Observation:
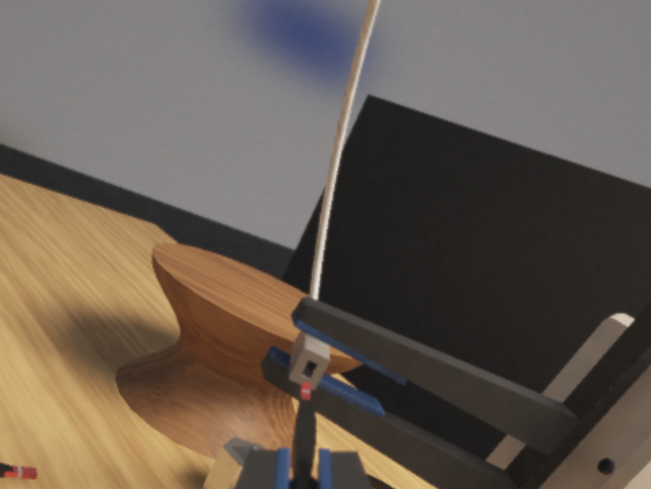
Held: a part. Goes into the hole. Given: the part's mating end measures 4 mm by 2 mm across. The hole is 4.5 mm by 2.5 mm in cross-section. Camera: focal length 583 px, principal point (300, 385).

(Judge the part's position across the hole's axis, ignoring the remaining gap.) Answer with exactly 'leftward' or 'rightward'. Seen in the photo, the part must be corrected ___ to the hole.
rightward
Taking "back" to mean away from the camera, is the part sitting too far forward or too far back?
too far back
